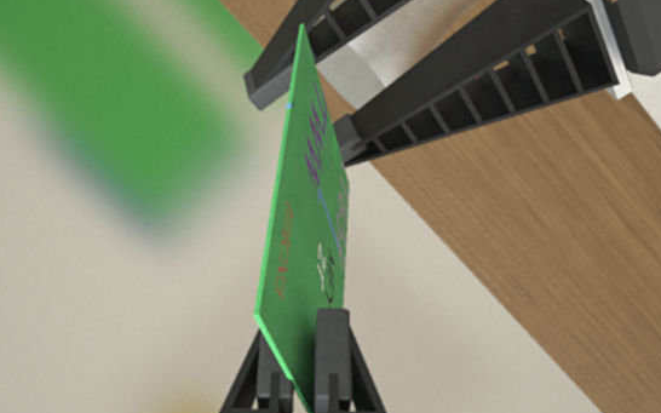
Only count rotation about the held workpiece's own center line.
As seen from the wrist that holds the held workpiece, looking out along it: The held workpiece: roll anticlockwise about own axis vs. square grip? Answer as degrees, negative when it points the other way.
+16
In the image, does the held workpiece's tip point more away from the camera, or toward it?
Away
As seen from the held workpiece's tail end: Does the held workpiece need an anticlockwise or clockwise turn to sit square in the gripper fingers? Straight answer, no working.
Clockwise
